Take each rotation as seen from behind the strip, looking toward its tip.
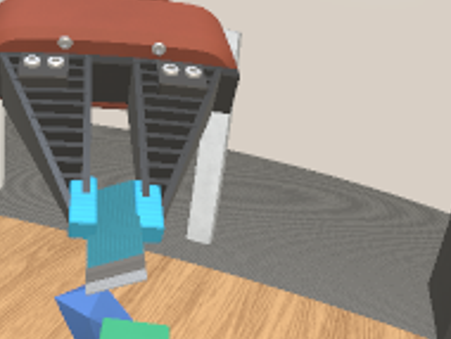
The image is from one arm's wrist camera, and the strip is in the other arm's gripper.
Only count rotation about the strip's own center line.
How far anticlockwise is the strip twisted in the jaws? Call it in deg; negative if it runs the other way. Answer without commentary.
-23
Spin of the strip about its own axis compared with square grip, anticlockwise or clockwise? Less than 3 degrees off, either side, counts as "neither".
Clockwise
